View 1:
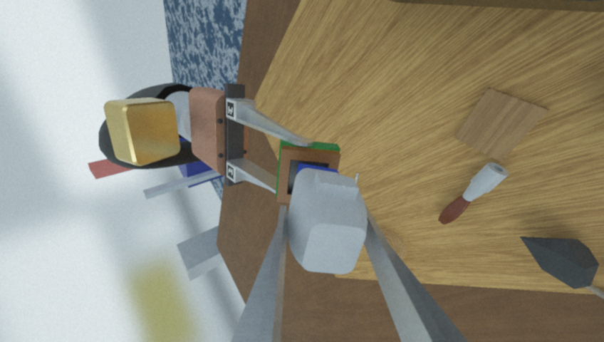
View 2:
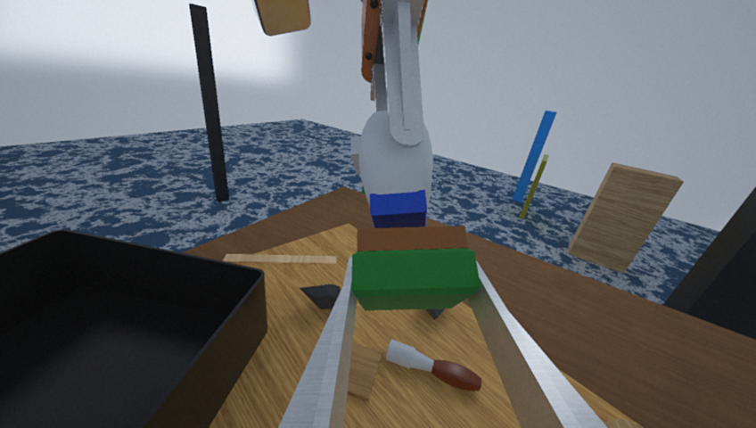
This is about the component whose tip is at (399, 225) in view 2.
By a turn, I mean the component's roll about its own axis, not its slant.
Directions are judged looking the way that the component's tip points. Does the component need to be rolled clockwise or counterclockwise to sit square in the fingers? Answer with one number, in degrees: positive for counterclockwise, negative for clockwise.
14
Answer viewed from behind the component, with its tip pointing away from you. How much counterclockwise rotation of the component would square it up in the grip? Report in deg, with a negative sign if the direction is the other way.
14
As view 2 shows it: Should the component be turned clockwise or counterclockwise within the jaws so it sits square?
clockwise
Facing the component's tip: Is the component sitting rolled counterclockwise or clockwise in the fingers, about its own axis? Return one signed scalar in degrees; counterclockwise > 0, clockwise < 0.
14
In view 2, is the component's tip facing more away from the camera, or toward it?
toward
